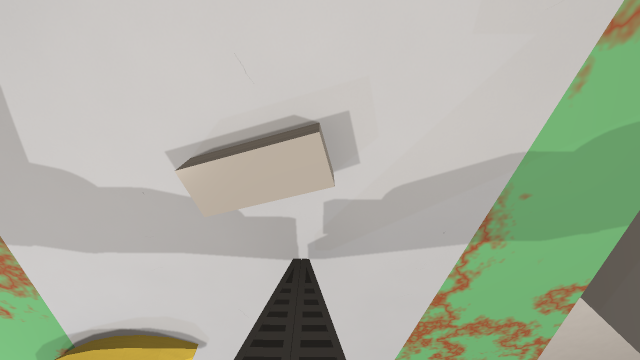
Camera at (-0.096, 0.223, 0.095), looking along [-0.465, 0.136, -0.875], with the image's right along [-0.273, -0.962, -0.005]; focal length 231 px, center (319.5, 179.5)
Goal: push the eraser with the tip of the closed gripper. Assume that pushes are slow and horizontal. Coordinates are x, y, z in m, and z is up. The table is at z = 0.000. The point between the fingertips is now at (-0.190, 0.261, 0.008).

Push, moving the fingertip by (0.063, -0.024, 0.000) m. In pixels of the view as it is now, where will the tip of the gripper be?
(310, 149)

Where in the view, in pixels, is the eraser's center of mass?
(259, 171)

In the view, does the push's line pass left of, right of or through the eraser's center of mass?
Right of it

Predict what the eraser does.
It slides, and turns counterclockwise by about 35° (seen from above).

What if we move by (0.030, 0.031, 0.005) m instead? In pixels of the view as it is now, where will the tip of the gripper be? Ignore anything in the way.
(219, 246)
